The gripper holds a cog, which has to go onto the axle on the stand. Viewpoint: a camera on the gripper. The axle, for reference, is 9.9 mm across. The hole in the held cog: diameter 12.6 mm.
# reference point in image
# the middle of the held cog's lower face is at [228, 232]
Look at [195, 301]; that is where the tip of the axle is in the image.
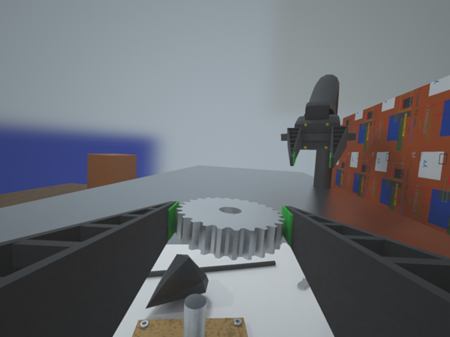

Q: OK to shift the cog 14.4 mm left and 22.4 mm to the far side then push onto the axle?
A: No. That move goes the wrong way. Shift the cog 14.4 mm left and 22.4 mm to the near side. Then slide it straight on.
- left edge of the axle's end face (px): [184, 300]
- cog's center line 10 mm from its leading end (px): [230, 215]
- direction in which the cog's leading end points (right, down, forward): [-0.09, 0.99, 0.09]
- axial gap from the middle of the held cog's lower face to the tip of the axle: 23.4 mm
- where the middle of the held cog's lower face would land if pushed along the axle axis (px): [226, 273]
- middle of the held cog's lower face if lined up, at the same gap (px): [197, 251]
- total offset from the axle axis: 26.6 mm
